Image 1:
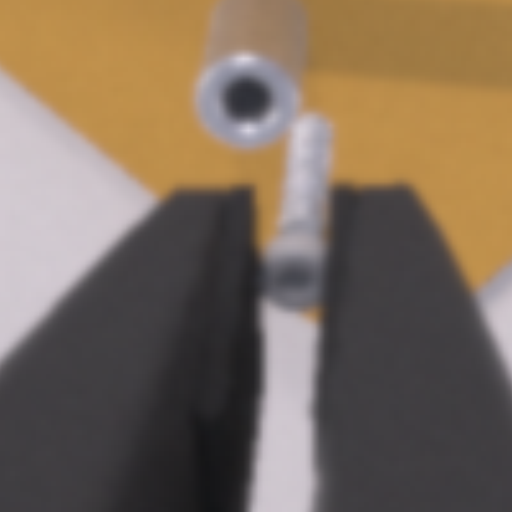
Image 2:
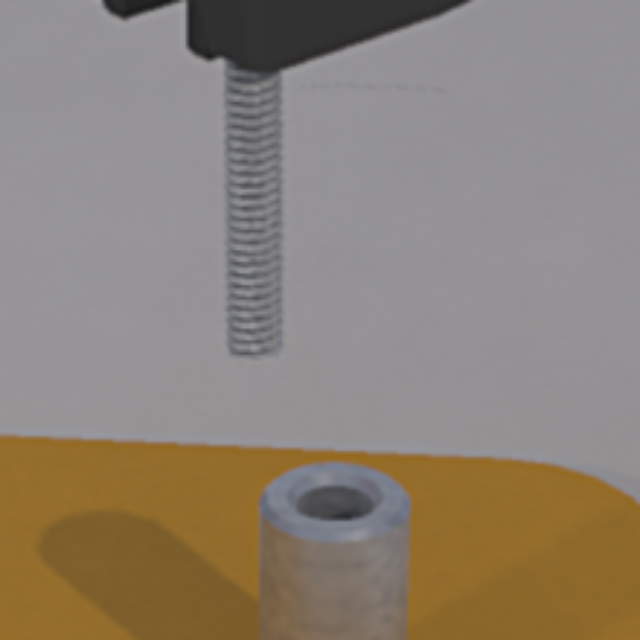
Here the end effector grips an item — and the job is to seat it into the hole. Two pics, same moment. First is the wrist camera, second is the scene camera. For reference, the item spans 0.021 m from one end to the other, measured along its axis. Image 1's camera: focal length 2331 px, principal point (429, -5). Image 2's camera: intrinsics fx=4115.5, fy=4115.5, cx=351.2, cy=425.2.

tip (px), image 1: (311, 131)
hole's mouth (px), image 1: (246, 104)
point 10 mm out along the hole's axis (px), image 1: (236, 167)
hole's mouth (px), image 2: (334, 496)
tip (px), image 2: (254, 352)
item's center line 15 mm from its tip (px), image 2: (253, 85)
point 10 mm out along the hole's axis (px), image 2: (337, 324)
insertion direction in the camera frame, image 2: [-0.02, 0.87, 0.49]
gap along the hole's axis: 6.6 mm
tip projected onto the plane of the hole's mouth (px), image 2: (254, 464)
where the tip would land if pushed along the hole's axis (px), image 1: (316, 91)
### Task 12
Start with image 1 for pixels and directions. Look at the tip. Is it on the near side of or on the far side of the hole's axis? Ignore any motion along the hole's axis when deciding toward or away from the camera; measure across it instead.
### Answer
near side
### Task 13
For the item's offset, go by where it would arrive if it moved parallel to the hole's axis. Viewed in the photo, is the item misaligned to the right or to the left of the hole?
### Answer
Right
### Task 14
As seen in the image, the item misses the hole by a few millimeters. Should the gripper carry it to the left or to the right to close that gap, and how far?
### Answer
To the left, 5.0 mm
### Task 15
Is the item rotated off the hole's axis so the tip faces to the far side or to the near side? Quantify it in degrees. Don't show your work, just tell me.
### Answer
far side, 1°
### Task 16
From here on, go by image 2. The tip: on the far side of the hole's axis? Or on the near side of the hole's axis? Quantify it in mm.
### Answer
far side, 3.3 mm
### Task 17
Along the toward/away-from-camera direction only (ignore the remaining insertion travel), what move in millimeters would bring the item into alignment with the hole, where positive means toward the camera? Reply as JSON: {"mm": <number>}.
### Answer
{"mm": 3.3}
